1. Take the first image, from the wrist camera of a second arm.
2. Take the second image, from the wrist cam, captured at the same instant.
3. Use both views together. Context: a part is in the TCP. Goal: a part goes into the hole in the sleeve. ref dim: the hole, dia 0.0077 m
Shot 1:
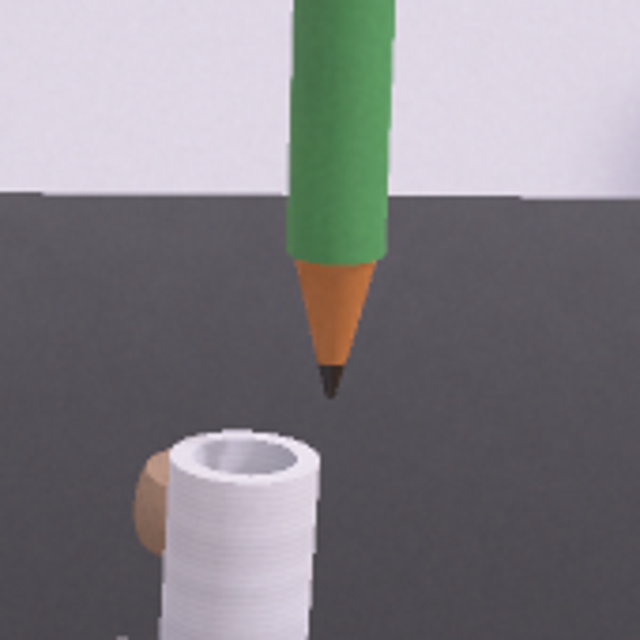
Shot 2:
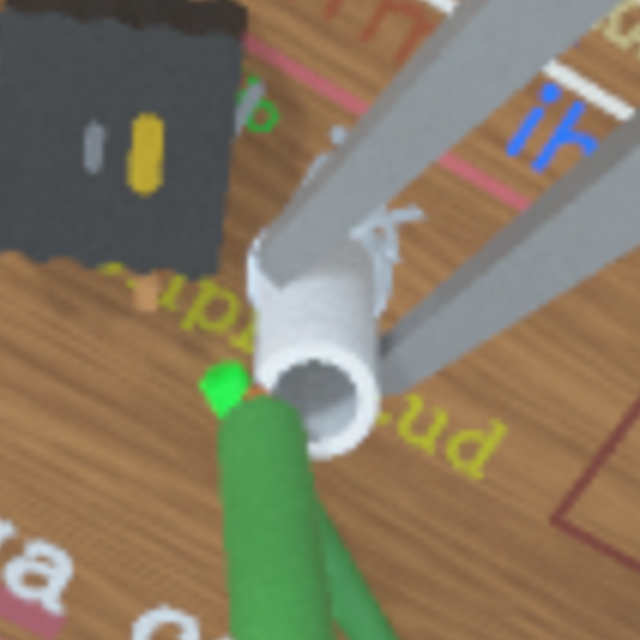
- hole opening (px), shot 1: (245, 456)
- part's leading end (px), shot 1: (330, 396)
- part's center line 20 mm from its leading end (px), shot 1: (339, 131)
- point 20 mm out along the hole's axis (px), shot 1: (261, 187)
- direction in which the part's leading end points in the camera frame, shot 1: [-0.04, 0.98, 0.20]
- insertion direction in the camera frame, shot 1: [-0.07, 0.99, 0.12]
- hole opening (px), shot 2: (314, 401)
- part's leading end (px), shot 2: (256, 383)
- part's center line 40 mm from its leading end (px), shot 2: (280, 603)
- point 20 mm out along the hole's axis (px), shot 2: (310, 506)
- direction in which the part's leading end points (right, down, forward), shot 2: [-0.06, -0.52, 0.85]
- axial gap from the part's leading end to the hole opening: 4.6 mm
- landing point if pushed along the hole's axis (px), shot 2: (258, 361)
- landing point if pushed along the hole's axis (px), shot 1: (326, 456)
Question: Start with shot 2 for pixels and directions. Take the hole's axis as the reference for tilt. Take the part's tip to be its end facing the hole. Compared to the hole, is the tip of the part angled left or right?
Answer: Left.
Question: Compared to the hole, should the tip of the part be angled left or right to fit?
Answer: Right.
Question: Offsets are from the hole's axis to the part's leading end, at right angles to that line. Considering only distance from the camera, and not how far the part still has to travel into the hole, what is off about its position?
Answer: It is too close to the camera
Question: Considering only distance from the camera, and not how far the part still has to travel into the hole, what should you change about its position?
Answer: Move it farther from the camera
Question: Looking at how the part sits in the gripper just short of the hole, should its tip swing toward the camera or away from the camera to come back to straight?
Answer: Its tip should swing 2° toward the camera.
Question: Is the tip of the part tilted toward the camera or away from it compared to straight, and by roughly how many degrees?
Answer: Away from the camera, 2°
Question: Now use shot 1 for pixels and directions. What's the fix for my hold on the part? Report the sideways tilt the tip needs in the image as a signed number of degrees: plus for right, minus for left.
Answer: -2°
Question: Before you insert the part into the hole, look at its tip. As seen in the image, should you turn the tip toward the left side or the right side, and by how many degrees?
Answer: The left side, 2 degrees
